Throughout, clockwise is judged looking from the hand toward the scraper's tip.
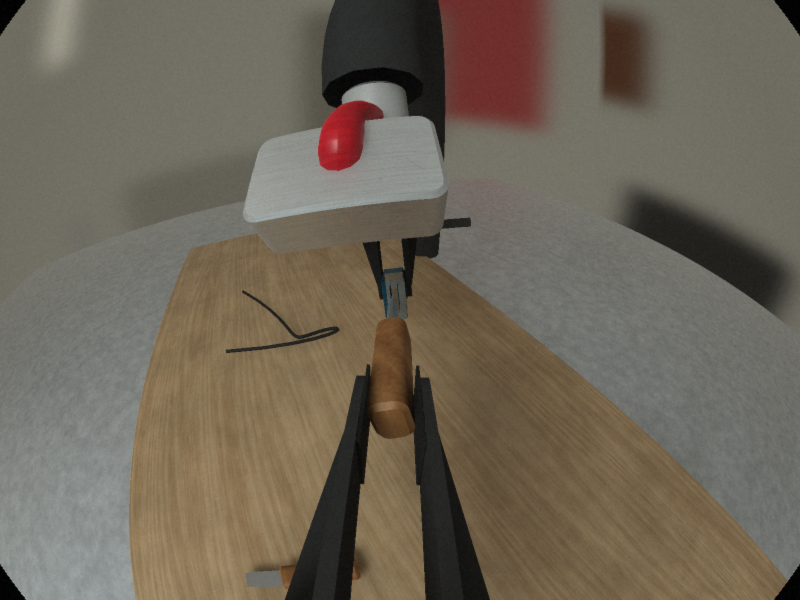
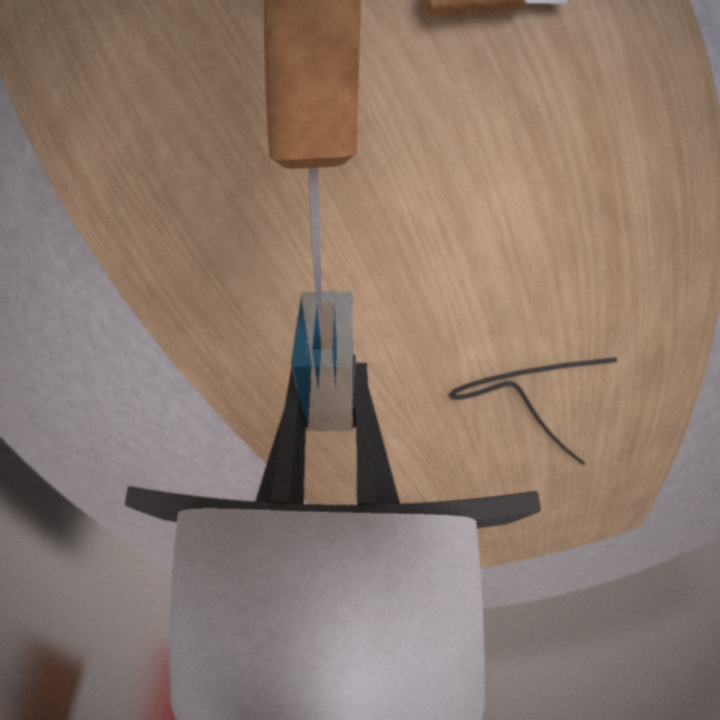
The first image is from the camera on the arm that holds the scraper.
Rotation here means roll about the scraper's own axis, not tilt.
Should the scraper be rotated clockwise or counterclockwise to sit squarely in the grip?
Clockwise
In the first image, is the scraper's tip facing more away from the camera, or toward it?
Away
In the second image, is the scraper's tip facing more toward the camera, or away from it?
Away
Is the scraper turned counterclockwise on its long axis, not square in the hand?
Yes
